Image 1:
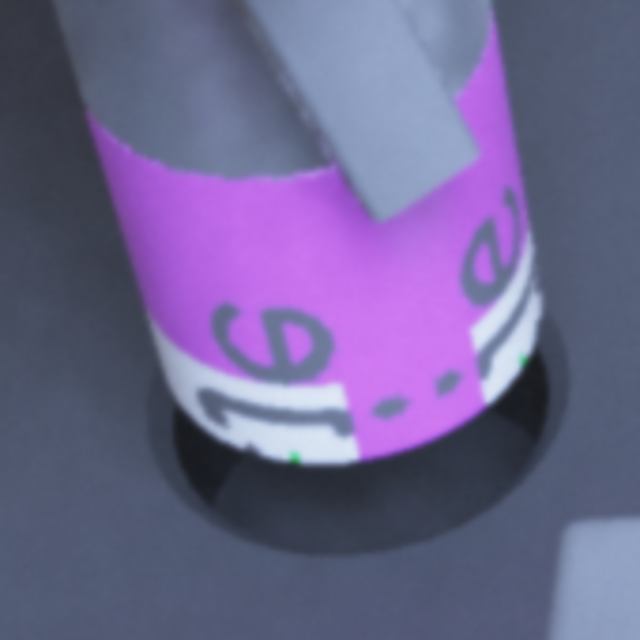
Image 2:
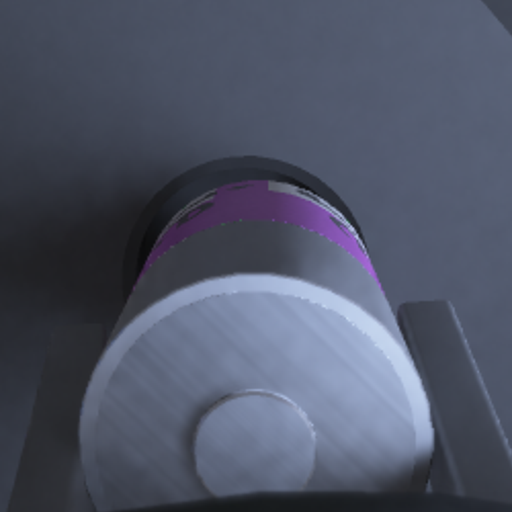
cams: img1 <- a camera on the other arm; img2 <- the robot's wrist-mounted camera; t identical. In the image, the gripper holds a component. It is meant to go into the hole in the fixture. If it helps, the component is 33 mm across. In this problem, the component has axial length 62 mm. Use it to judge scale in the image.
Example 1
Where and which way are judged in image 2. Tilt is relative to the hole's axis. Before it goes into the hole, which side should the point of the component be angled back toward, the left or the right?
It should be angled back toward the left.

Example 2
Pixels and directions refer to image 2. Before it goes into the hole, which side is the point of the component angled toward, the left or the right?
It's angled toward the right.

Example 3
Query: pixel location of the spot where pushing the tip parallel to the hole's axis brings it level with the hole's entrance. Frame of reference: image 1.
[367, 402]

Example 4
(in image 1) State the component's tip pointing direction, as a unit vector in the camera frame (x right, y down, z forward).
[0.05, 0.68, 0.73]

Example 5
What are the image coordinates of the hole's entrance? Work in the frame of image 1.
[358, 390]

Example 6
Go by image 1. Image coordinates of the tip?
[351, 321]

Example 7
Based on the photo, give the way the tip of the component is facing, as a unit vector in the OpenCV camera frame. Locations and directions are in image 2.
[0.04, -0.21, 0.98]

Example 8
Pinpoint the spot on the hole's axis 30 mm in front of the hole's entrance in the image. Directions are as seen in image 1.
[311, 148]

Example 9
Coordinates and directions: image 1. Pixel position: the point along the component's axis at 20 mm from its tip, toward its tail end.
[312, 153]

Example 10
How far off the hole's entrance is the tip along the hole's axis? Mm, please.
11 mm

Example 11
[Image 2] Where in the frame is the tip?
[258, 294]

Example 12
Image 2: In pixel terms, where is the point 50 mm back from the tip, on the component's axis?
[255, 408]

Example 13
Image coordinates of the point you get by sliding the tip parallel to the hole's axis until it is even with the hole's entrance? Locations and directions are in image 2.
[257, 279]

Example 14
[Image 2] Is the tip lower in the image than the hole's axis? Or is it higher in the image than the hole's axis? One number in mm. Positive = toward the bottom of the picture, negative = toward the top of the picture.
0

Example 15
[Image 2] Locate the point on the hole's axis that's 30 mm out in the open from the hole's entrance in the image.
[248, 327]

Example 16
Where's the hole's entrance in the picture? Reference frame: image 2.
[246, 280]

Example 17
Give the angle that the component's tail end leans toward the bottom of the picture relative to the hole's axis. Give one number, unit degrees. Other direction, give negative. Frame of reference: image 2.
1

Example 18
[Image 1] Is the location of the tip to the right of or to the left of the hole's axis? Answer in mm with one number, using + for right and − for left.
1

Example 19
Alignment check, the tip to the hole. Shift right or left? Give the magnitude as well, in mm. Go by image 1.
Left, 1 mm

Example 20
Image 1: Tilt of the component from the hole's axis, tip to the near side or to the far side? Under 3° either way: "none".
none
